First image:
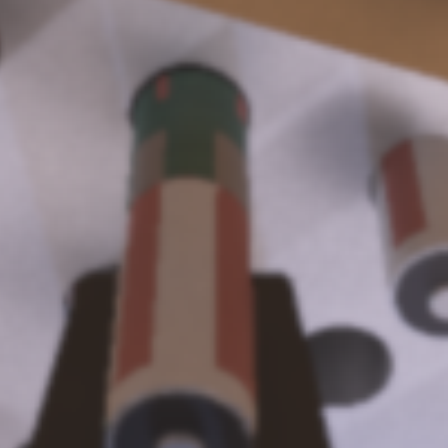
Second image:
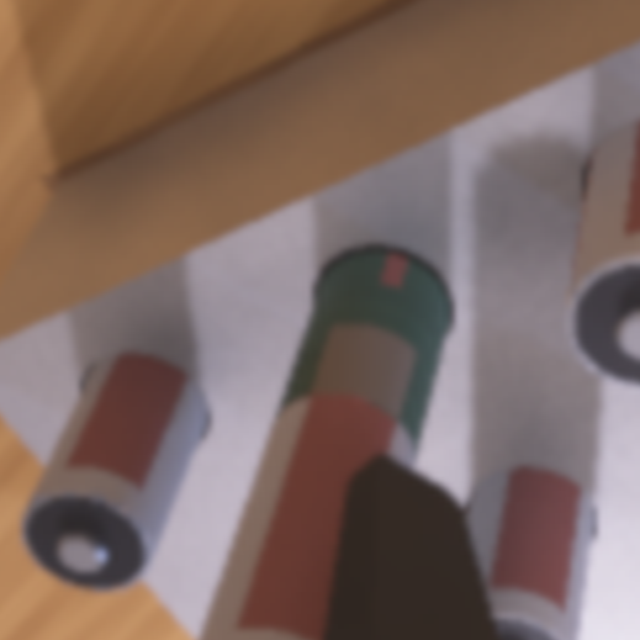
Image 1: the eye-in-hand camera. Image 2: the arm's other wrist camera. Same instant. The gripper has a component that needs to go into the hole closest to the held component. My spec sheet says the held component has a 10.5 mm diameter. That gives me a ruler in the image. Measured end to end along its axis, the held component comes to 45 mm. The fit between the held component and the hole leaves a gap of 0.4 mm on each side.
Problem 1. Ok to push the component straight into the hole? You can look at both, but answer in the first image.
Yes. It's lined up and straight, so slide it straight in.
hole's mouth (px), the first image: (189, 117)
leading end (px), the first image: (191, 118)
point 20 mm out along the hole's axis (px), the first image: (185, 243)
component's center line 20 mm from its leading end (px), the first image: (187, 244)
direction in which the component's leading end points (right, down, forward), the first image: [0.00, -0.59, 0.81]
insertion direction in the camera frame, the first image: [0.00, -0.59, 0.81]
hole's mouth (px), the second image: (382, 306)
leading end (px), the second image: (384, 306)
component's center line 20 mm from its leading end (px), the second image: (336, 470)
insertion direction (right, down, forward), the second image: [0.17, -0.64, 0.75]
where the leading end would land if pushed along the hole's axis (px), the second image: (384, 305)
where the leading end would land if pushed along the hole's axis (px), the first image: (191, 117)
